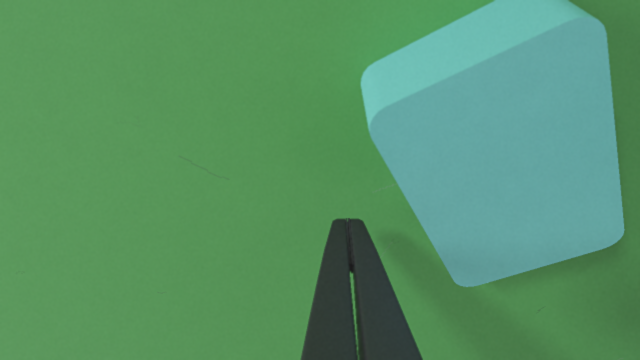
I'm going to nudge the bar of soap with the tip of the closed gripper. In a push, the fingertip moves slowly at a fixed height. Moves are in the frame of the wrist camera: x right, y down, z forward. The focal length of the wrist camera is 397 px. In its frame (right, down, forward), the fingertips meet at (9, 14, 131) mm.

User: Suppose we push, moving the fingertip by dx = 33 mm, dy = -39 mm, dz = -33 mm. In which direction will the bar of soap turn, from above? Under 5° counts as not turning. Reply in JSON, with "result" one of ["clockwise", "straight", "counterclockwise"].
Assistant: {"result": "clockwise"}

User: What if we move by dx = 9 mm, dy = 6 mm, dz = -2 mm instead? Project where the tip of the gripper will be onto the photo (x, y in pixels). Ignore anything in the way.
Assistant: (374, 242)

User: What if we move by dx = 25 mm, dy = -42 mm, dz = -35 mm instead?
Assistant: (460, 65)
